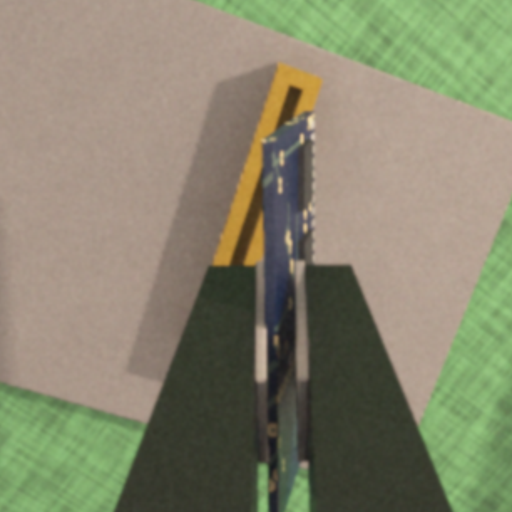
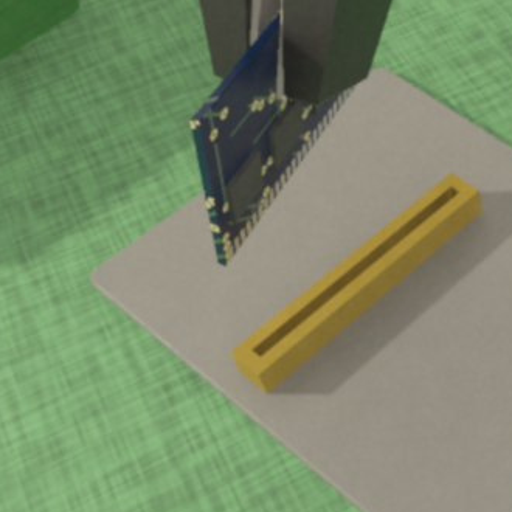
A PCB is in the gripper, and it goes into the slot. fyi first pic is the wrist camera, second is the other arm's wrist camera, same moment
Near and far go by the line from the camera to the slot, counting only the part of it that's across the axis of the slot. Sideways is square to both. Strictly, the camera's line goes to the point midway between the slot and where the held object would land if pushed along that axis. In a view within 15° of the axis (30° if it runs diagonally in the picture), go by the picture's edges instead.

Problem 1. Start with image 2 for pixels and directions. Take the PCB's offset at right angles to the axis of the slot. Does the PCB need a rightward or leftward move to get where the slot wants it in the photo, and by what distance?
Rightward, 6 mm
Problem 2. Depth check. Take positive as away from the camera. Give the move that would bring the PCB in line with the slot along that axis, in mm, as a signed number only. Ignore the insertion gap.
-9
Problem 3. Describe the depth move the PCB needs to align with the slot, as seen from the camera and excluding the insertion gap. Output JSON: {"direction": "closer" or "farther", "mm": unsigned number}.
{"direction": "closer", "mm": 9}
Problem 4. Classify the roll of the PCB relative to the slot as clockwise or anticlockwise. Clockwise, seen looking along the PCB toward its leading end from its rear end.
Anticlockwise
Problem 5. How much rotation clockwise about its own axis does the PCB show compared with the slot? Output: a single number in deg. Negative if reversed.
-20
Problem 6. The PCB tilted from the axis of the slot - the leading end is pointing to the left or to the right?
Left
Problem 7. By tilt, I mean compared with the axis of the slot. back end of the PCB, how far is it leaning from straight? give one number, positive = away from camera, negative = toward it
-8°
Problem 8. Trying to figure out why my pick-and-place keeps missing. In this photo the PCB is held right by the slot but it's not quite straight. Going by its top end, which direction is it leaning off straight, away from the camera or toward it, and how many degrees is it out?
Toward the camera, 8°
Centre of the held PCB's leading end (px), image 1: (310, 271)
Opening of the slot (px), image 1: (249, 224)
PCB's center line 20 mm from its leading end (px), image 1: (293, 303)
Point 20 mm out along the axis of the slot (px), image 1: (250, 249)
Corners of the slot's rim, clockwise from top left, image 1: (289, 84), (303, 89), (213, 355), (199, 351)
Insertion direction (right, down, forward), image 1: [-0.12, -0.32, 0.94]
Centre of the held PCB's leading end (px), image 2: (297, 160)
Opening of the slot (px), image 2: (361, 266)
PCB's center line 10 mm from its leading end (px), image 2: (294, 128)
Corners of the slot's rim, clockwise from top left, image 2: (251, 349), (451, 185), (460, 191), (260, 357)
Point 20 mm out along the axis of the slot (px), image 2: (343, 203)
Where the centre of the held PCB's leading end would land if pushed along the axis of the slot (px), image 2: (325, 244)
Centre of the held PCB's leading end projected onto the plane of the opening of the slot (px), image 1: (301, 237)
